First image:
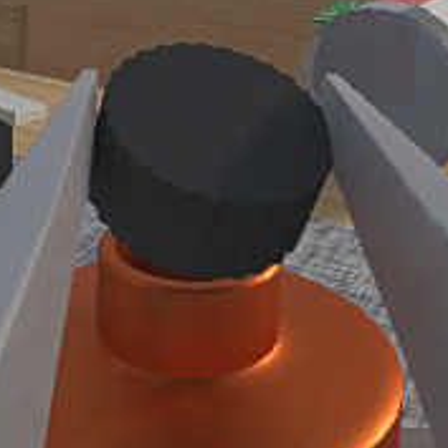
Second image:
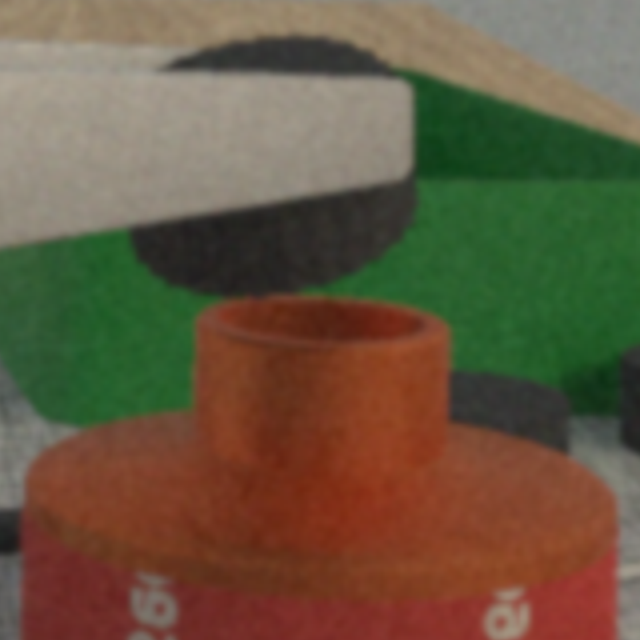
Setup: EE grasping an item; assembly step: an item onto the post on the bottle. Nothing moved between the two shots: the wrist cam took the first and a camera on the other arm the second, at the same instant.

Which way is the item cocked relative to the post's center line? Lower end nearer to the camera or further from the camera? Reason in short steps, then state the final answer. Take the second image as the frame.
If it were straight, the item would be seen about 81° from end-on
It's seen about 59° from end-on
Its rear end leans 81 - 59 = 22° nearer to the camera, so its lower end points further from the camera
So: further

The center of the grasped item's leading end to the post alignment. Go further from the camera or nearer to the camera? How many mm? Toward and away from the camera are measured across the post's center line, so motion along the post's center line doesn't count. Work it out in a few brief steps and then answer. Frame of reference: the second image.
The second image: lower end at (273,216), post at (322,320)
The first image: lower end at (195,188), post at (190,244)
Let g be the gap along the axis, d the offset away from the second image's camera, and s the offset to the right in the second image
s ≈ -6.2 mm
In the second image it looks 12.0 mm out along the axis: 0.98 g + 0.2 d = 12.0
In the first image it looks 0.6 mm across the axis (right is positive): -0.83 d + 0.56 s = 0.6
Solving: g = 13.2 mm, d = -4.9 mm
So: 4.9 mm further

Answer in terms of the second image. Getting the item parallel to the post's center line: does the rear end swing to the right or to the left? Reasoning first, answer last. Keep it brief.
Lower end at (273,216)
10 mm back along its center line: (260,144)
If it were straight, that would be at (275,133)
The difference has a component of 14.5 px to the left
At about 8.3 px/mm, that's 14.5 / 8.3 = 1.7 mm
Its rear end leans asin(1.7 / 10) = 10° that way, so its lower end points to the right
So: right

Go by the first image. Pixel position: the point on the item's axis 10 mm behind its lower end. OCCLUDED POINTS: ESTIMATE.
(211,142)

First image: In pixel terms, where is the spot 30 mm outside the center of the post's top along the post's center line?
(195,72)

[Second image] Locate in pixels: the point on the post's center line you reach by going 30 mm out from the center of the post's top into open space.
(327,75)

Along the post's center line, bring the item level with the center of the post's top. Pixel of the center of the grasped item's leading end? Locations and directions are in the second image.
(271,325)

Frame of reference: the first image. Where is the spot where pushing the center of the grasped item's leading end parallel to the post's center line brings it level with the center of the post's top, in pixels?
(193,266)

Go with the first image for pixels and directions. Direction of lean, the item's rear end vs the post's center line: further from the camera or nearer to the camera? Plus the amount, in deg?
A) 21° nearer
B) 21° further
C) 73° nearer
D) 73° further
A
